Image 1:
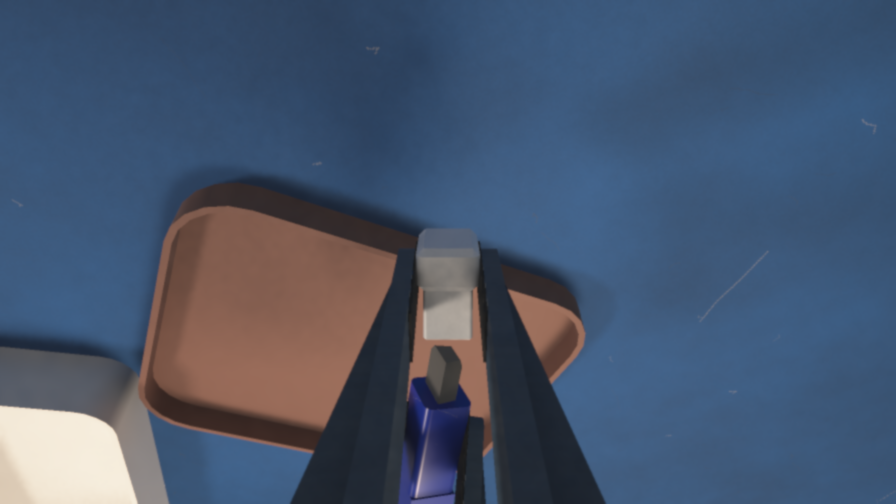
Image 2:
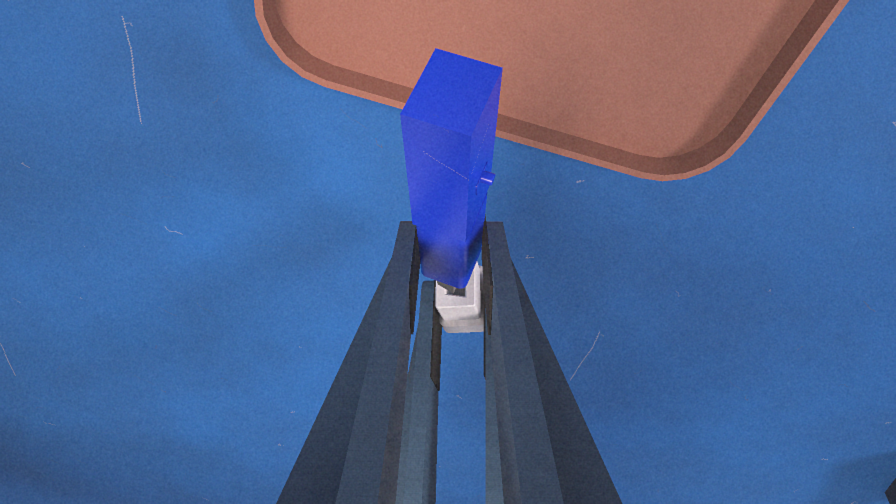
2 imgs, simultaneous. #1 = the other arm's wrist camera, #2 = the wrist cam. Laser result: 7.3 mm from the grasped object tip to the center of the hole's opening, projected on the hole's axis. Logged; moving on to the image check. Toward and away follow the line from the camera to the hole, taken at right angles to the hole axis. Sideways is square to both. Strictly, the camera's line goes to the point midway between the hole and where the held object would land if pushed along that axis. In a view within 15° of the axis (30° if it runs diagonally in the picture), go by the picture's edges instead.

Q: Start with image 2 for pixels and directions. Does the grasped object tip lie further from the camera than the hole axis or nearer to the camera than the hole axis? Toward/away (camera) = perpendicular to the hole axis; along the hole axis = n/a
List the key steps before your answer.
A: Image 2: tip at (451, 277), hole at (455, 279)
Image 1: tip at (448, 353), hole at (447, 325)
Let g be the gap along the axis, d the offset away from image 2's camera, and s the offset to the right in image 2
s ≈ -0.8 mm
In image 2 it looks 1.1 mm out along the axis: 0.39 g + 0.92 d + 0.01 s = 1.1
In image 1 it looks 7.4 mm out along the axis: 0.9 g - 0.39 d - 0.16 s = 7.4
Solving: g = 7.3 mm, d = -1.9 mm
So: nearer
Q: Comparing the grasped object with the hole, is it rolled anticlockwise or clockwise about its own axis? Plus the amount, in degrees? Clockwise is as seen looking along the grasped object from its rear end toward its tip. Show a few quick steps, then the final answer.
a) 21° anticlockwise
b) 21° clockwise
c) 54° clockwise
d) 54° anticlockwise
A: Across its tip, its midline runs from (444, 274) to (458, 279)
Matched to the hole, that would run from (443, 277) to (458, 277)
So it's rolled about 21° clockwise
So: b
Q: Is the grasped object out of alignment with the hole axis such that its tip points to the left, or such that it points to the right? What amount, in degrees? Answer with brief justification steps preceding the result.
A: Tip at (451, 277)
50 mm back along its center line: (451, 183)
If it were straight, that would be at (413, 195)
The difference has a component of 39.4 px to the right
At about 4.59 px/mm, that's 39.4 / 4.59 = 8.6 mm
Its rear end leans asin(8.6 / 50) = 10° that way, so its tip points to the left
So: left, 10°
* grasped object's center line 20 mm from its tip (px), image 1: (436, 415)
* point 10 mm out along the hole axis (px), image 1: (447, 359)
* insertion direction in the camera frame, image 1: [0.00, -0.95, -0.32]
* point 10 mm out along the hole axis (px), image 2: (449, 267)
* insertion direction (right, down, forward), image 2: [0.17, 0.39, 0.90]
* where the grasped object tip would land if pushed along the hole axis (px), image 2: (455, 285)
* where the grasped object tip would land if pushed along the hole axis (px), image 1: (448, 328)
